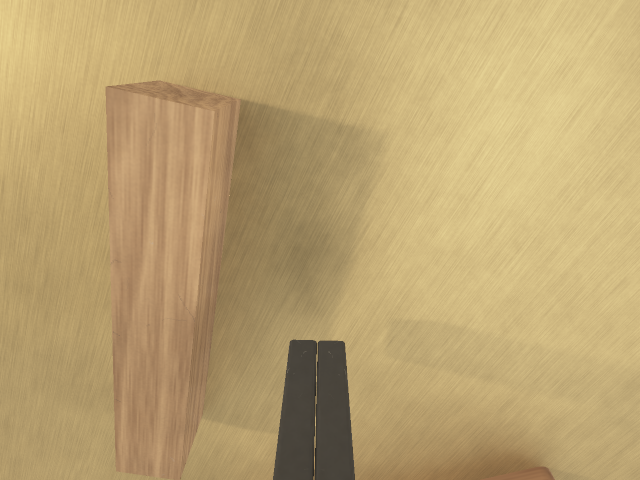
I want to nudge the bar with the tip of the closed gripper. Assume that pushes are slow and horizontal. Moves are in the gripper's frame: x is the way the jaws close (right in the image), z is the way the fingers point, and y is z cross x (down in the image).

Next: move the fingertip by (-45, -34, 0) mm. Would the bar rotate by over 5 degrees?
Yes

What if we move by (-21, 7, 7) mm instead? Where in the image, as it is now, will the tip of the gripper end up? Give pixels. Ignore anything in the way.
(252, 358)

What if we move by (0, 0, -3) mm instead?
(316, 366)

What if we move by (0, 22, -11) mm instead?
(315, 439)
